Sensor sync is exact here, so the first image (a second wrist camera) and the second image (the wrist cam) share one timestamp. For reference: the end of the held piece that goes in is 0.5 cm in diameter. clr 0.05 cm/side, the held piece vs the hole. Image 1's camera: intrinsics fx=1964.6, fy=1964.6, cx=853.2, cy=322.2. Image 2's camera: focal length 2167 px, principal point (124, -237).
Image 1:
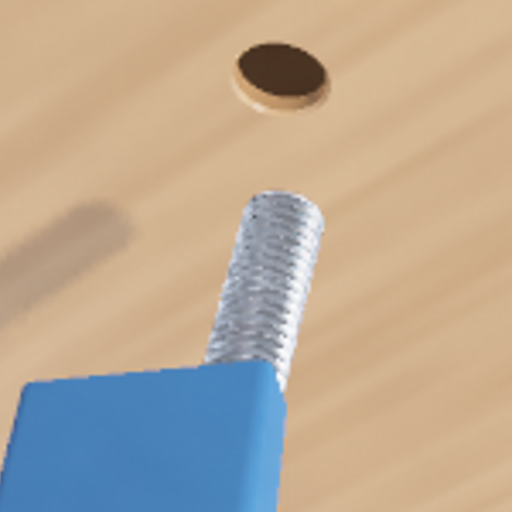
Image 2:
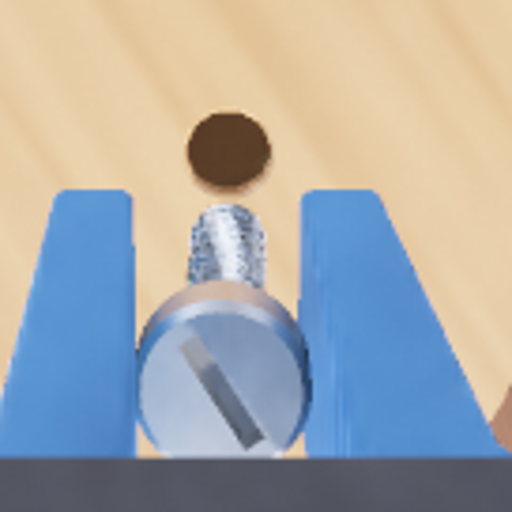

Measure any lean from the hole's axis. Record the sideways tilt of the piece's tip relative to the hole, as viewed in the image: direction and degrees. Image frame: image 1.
Right, 3°
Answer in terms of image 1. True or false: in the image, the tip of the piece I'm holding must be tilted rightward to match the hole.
False
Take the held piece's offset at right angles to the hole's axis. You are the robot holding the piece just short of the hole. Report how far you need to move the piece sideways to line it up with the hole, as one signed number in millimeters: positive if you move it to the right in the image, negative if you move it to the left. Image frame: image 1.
-1.8 mm
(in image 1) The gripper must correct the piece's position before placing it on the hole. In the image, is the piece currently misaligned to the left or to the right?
To the right
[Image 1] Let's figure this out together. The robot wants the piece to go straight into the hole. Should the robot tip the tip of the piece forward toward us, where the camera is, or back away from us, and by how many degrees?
Back away from us, 3 degrees.
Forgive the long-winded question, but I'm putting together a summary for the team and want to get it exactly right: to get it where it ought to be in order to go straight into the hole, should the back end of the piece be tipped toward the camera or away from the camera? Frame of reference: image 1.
Toward
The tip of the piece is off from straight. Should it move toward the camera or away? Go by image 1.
away
